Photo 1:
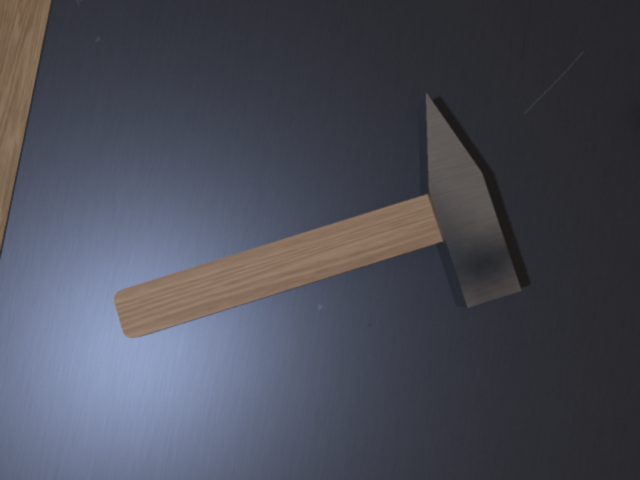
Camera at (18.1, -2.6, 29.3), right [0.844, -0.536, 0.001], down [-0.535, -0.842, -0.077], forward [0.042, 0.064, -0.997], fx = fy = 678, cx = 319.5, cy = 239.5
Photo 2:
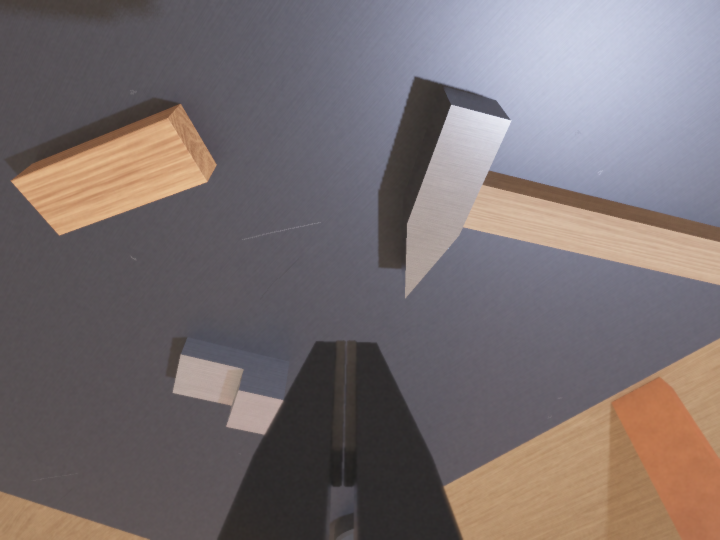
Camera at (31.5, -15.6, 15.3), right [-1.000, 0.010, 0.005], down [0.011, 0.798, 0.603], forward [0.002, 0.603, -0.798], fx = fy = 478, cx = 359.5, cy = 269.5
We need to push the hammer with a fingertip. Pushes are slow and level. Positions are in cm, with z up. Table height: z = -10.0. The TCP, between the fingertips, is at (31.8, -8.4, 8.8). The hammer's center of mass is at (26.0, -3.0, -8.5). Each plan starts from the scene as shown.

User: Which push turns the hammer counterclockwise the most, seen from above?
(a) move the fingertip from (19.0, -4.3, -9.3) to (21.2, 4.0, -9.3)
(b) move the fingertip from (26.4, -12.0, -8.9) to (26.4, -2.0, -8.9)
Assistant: (b)

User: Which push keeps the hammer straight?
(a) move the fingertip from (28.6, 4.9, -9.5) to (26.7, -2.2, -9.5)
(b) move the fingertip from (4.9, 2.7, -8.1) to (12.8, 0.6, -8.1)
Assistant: (b)

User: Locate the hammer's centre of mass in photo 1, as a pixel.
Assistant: (444, 222)
